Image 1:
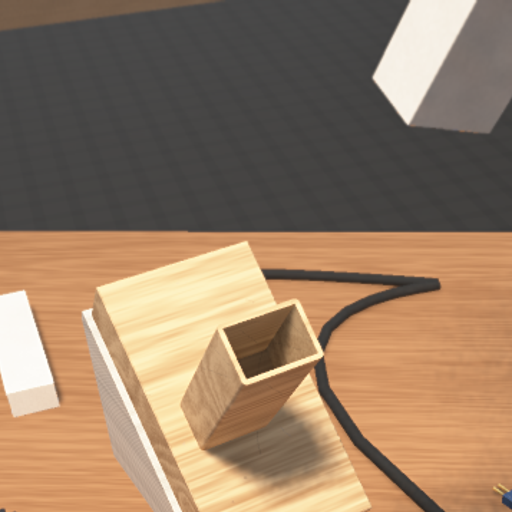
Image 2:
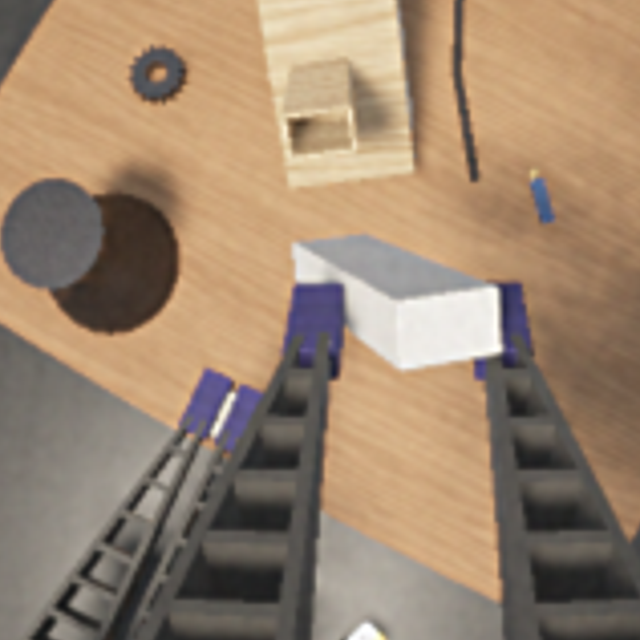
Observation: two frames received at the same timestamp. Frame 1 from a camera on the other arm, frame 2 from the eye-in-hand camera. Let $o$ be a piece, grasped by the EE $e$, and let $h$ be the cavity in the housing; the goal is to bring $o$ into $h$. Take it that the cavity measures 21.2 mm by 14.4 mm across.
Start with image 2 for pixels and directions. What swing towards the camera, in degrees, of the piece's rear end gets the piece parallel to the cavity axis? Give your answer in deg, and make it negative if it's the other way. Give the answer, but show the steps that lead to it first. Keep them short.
Tip at (331, 261)
50 mm back along its center line: (397, 298)
If it were straight, that would be at (331, 381)
The difference has a component of 70.6 px nearer to the camera
At about 4.12 px/mm, that's 70.6 / 4.12 = 17.1 mm
Its rear end leans asin(17.1 / 50) = 20° that way, so its tip points further from the camera
Answer: -20
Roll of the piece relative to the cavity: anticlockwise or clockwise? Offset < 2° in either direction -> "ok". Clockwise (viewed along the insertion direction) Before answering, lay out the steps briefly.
Across its tip, its midline runs from (329, 237) to (333, 284)
Matched to the cavity, that would run from (327, 238) to (335, 284)
So it's rolled about 6° clockwise
Answer: clockwise
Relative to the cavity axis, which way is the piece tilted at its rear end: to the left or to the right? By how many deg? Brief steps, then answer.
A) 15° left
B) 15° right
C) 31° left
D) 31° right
Tip at (331, 261)
50 mm back along its center line: (397, 298)
If it were straight, that would be at (331, 381)
The difference has a component of 63.8 px to the right
At about 4.98 px/mm, that's 63.8 / 4.98 = 12.8 mm
Its rear end leans asin(12.8 / 50) = 15° that way, so its tip points to the left
Answer: B
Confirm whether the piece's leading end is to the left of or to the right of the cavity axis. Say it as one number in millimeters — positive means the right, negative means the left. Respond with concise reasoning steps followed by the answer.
Tip at (331, 261), cavity at (319, 133)
Gap along the axis ≈ 92.8 mm
Pushed straight in, it lands at (332, 127)
Its miss has a component of 12.9 px to the right
Scale that way ≈ 2.93 px/mm
Offset = 12.9 / 2.93 = 4.4 mm
Answer: 4.4
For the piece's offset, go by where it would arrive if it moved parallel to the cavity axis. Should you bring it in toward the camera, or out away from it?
Out away from it
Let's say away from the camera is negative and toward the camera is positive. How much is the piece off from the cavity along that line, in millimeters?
+2.3 mm
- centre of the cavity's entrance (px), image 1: (271, 341)
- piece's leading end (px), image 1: (431, 107)
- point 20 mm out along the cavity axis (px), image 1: (292, 308)
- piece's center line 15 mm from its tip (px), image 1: (479, 21)
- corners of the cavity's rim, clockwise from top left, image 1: (222, 328), (295, 303), (318, 353), (246, 379)
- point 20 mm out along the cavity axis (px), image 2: (318, 156)
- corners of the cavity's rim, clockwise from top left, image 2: (285, 118), (347, 109), (352, 149), (291, 157)
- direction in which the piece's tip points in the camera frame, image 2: [-0.34, -0.13, 0.93]
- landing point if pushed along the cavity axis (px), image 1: (284, 329)
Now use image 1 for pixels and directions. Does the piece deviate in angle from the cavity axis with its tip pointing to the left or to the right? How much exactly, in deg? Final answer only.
left, 9°
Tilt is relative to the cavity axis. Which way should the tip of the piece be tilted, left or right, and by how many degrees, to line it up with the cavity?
Right, 9 degrees
